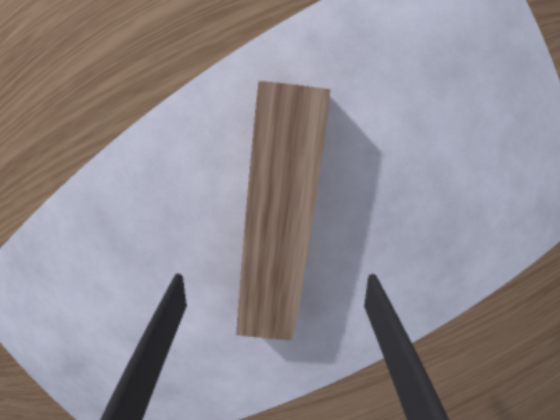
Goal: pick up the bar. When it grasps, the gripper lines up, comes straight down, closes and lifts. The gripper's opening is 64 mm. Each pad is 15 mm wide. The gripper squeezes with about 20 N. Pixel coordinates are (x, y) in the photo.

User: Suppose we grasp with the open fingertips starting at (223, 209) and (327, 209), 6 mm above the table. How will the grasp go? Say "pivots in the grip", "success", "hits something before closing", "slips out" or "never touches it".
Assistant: success
